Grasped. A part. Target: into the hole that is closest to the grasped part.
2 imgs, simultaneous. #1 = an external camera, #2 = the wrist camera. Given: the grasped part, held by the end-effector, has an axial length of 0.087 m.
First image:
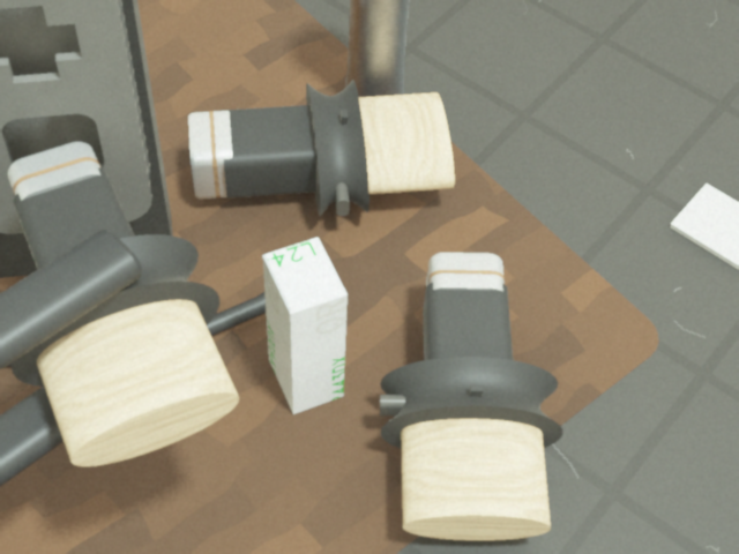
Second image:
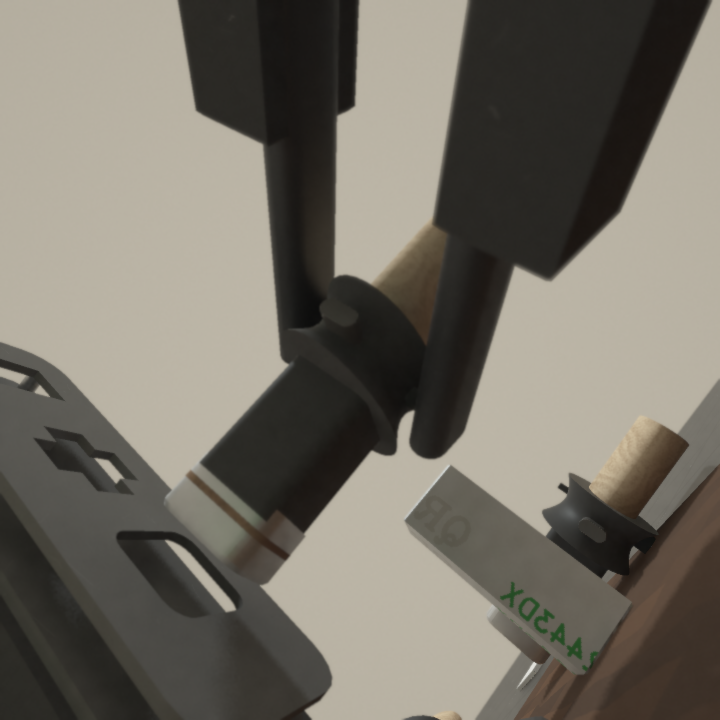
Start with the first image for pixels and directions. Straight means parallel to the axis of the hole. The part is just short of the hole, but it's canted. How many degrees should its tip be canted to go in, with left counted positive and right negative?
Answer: -15°
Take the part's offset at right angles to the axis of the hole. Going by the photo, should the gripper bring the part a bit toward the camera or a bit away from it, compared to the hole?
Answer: A bit toward the camera, 2.9 mm.
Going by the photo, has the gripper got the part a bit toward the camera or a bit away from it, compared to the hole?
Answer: A bit away from the camera, 2.9 mm.
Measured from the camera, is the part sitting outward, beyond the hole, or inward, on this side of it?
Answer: Outward
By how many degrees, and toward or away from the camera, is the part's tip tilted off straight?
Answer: 6 degrees, away from the camera.
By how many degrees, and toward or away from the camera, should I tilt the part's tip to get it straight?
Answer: 6 degrees, toward the camera.
